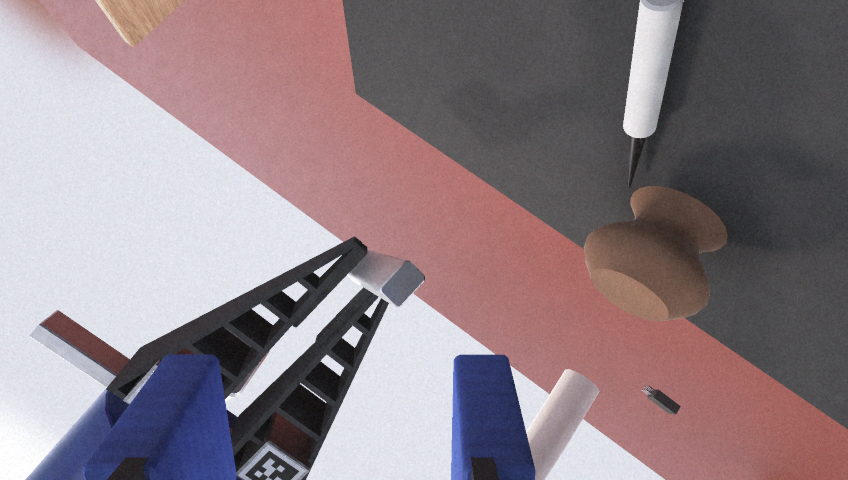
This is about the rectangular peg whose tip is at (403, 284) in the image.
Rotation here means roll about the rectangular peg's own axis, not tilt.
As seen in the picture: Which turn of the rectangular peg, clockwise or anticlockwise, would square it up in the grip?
Anticlockwise
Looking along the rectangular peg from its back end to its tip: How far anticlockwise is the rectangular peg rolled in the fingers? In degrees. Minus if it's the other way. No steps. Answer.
4
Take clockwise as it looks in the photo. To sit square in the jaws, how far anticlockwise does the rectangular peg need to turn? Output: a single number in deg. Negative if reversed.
4
